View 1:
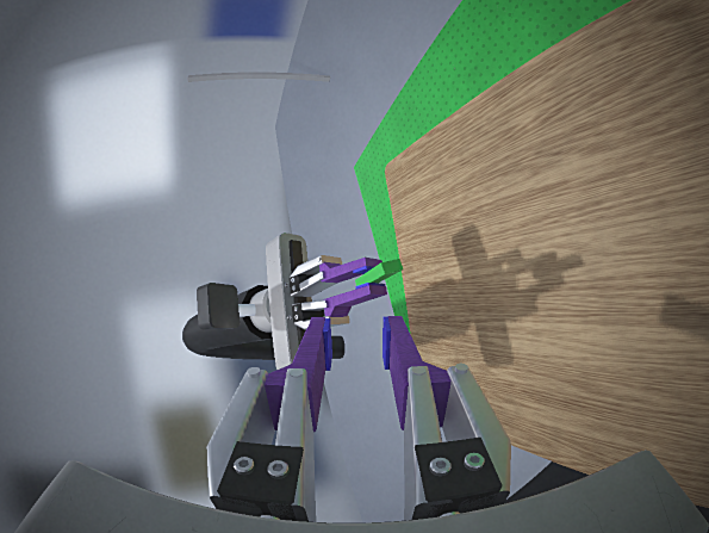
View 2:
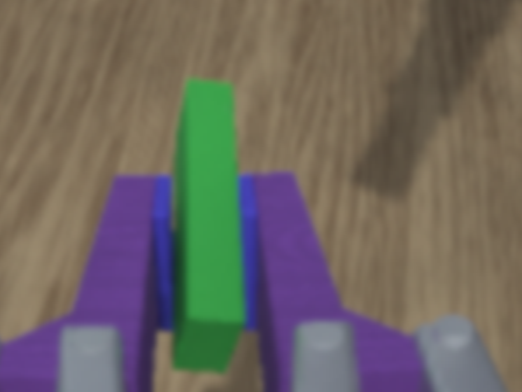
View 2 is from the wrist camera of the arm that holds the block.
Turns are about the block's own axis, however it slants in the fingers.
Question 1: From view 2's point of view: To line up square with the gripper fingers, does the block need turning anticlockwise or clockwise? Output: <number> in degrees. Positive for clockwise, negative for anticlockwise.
-10.2
